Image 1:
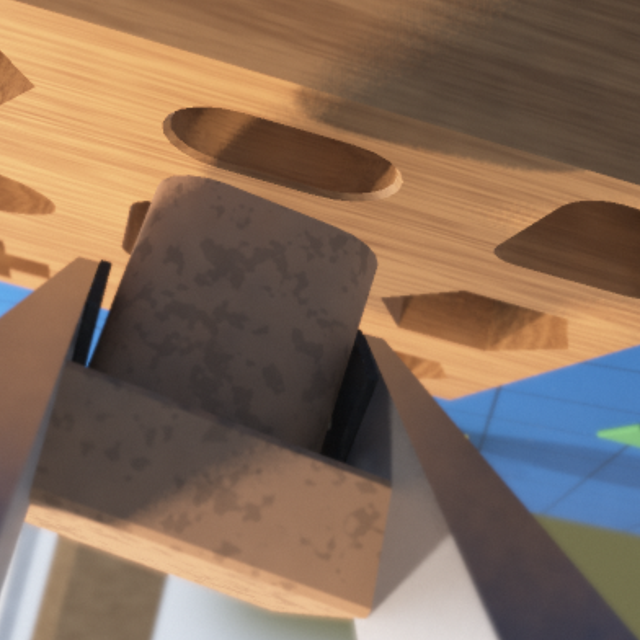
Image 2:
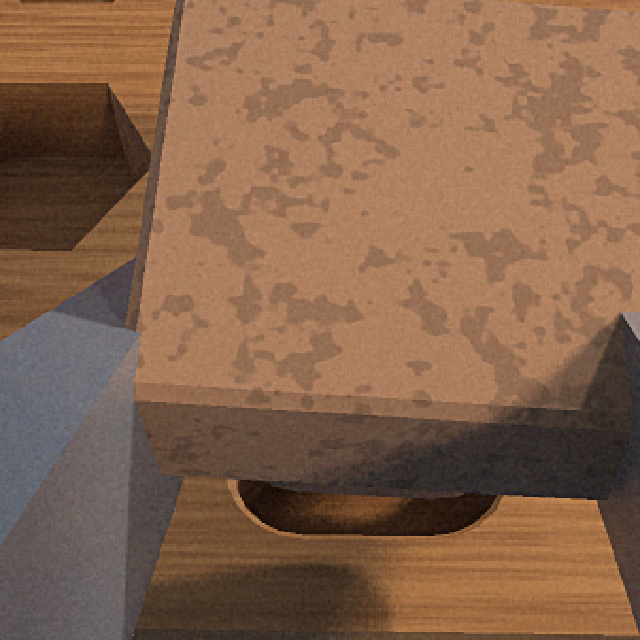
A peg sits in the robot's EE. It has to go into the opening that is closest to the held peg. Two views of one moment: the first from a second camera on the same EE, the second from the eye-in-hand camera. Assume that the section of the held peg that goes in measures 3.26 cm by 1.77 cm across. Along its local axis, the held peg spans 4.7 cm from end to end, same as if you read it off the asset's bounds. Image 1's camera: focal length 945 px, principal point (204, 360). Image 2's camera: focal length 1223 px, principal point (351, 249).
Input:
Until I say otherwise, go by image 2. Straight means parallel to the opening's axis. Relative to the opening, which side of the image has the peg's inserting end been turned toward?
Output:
Left
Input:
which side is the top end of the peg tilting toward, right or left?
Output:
right
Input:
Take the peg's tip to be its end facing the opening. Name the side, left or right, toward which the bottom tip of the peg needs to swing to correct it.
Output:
right
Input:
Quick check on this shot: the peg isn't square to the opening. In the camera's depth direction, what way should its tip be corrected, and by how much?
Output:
Toward the camera, 5°
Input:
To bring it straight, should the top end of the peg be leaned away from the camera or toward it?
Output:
Lean it 5 degrees away from the camera.
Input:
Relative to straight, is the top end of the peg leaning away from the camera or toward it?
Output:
It leans 5 degrees toward the camera.
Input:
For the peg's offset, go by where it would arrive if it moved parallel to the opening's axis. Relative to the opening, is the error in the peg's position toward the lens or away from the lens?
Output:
Toward the lens
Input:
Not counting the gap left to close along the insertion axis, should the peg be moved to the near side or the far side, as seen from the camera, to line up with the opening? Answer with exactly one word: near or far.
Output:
far
